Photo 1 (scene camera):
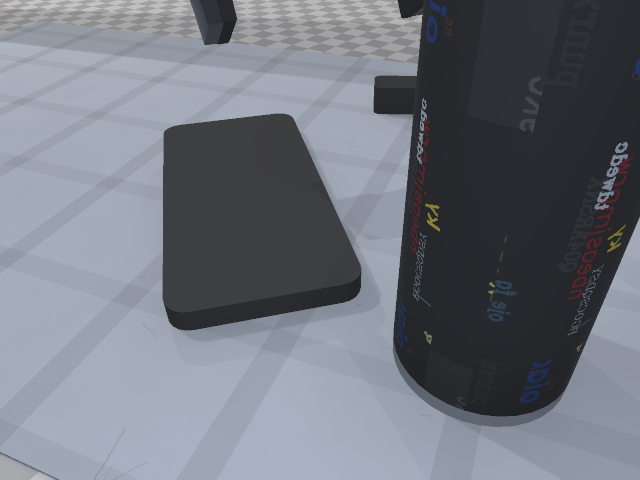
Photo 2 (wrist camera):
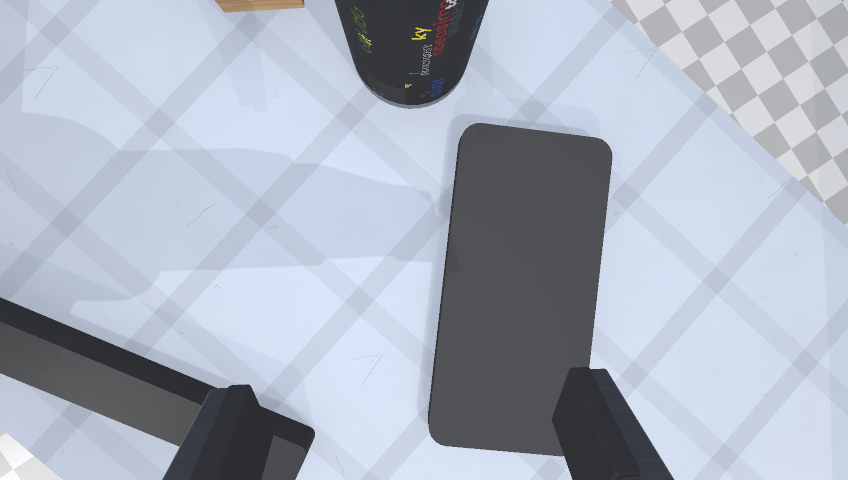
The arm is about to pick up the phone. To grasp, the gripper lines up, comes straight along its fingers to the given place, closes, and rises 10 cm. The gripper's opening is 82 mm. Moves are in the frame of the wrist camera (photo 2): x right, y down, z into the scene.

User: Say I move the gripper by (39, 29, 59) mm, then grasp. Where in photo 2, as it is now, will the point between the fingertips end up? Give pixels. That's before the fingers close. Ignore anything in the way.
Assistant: (506, 408)

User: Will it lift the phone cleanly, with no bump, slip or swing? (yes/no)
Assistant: yes

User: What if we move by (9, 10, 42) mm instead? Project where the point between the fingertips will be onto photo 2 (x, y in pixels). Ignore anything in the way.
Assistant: (438, 381)

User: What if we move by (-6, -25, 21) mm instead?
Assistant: (398, 301)

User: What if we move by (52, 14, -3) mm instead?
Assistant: (604, 460)

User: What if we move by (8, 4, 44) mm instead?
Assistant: (436, 362)

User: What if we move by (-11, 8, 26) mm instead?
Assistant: (383, 392)

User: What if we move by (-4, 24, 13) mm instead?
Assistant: (401, 459)

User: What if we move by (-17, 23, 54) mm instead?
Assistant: (378, 400)
